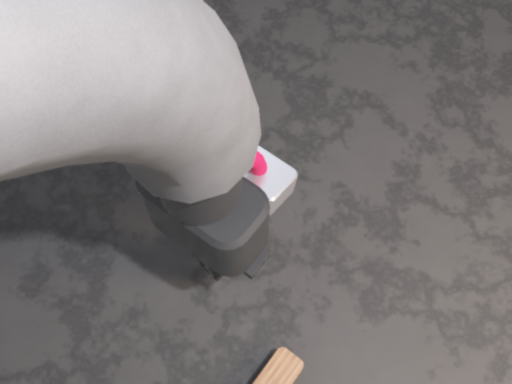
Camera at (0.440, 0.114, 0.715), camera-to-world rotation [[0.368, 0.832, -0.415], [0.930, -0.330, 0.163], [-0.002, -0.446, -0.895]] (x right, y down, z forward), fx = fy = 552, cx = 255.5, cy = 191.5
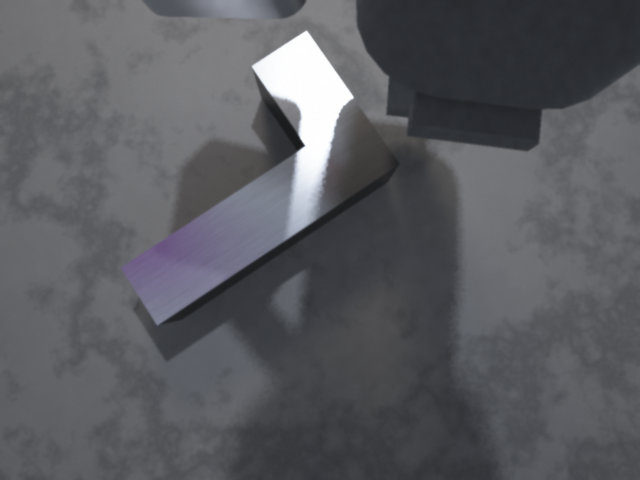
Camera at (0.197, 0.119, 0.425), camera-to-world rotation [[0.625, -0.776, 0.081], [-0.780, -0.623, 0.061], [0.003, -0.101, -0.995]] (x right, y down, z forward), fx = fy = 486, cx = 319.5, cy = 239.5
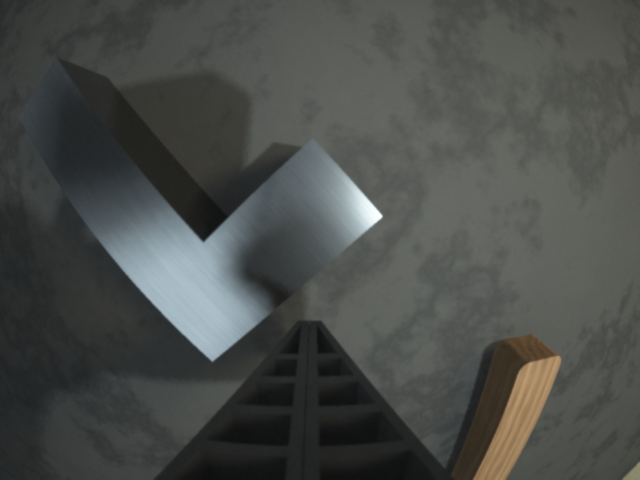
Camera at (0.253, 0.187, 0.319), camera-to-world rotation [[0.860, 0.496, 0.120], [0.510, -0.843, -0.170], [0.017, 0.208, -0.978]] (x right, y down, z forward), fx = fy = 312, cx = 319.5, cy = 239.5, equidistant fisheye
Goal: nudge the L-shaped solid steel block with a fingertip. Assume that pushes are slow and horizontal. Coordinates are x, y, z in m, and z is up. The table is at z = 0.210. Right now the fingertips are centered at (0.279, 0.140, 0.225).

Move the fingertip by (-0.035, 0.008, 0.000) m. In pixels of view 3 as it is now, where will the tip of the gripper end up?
(228, 269)

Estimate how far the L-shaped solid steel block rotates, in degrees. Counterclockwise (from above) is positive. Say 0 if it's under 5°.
0
